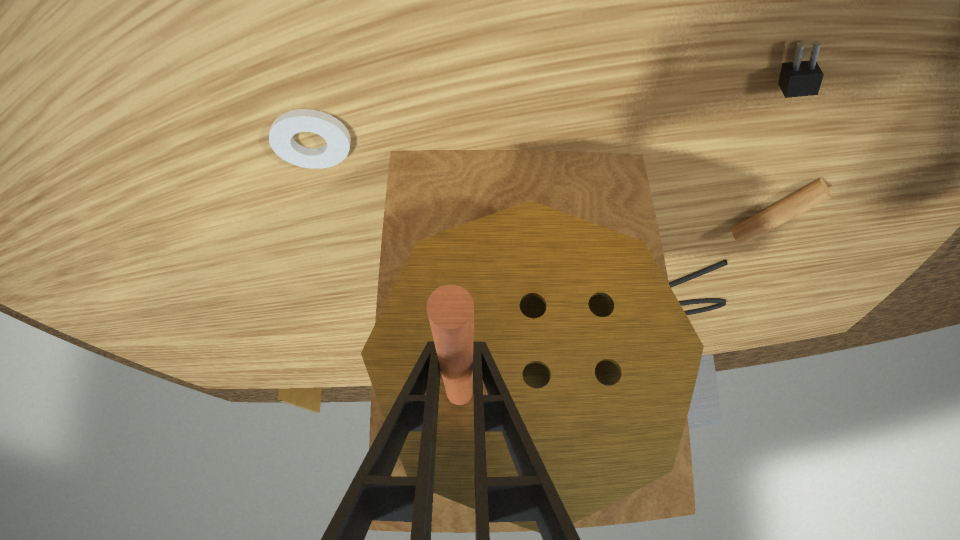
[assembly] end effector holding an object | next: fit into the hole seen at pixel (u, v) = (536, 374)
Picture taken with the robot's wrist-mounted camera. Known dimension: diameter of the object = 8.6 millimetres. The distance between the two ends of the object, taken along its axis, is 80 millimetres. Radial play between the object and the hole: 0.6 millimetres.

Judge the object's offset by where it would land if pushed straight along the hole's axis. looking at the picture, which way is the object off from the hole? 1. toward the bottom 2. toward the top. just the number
1
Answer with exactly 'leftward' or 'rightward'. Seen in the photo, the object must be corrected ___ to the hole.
rightward
